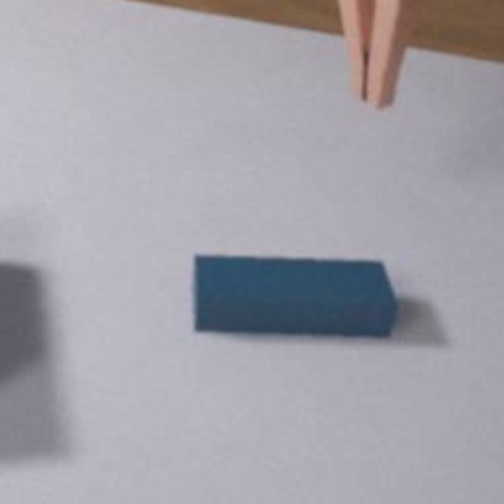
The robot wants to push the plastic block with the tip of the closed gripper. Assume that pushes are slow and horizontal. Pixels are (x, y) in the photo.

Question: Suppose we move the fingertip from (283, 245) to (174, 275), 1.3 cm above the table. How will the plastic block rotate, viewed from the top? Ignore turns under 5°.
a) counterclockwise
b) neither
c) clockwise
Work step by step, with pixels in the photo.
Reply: In the photo, it goes mostly left.
The center of mass is at (290, 295). Projected to the push's height, it's at (291, 288).
The push's line passes above the center of mass.
Pushing left, above the center of mass, turns it counterclockwise.
Answer: a
